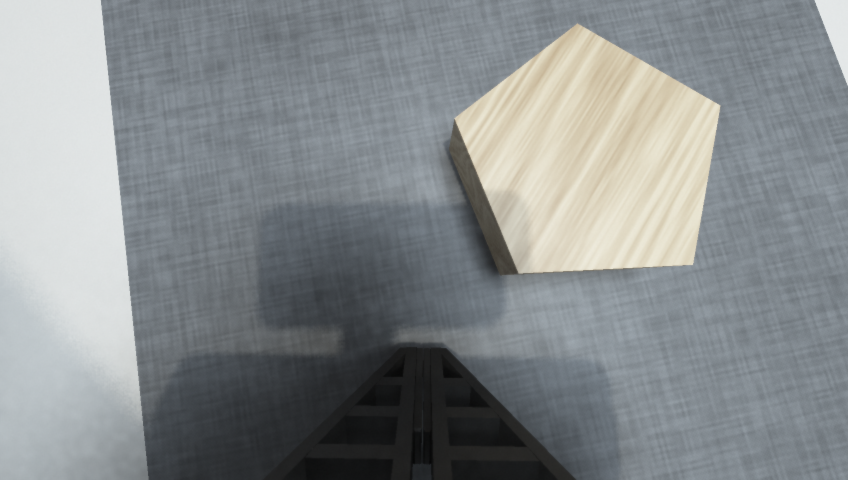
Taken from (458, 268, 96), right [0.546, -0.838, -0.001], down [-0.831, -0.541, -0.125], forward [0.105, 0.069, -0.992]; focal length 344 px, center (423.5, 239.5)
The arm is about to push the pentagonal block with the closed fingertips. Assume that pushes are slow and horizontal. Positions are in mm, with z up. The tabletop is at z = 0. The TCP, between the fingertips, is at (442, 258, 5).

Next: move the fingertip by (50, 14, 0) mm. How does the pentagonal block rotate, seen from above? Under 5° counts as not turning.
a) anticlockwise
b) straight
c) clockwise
c

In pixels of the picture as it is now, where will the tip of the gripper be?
(478, 173)

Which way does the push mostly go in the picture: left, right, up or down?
up

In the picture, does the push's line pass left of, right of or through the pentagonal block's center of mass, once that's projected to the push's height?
Left of it

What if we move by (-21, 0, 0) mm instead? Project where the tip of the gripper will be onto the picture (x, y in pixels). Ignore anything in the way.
(377, 434)
